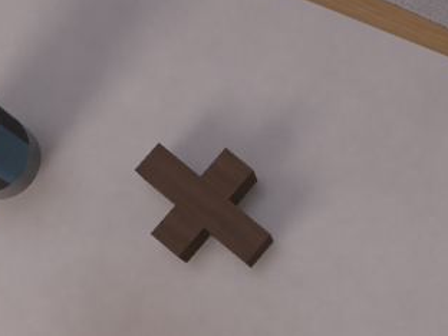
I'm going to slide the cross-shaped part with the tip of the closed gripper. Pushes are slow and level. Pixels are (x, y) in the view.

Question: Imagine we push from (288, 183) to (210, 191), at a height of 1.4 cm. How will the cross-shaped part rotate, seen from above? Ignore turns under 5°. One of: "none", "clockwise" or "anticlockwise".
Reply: anticlockwise
